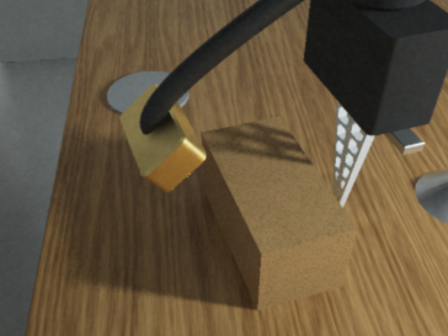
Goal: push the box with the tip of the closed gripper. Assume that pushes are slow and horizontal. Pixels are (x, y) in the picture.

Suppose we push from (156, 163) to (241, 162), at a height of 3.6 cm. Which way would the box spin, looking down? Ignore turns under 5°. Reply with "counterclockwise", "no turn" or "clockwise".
clockwise
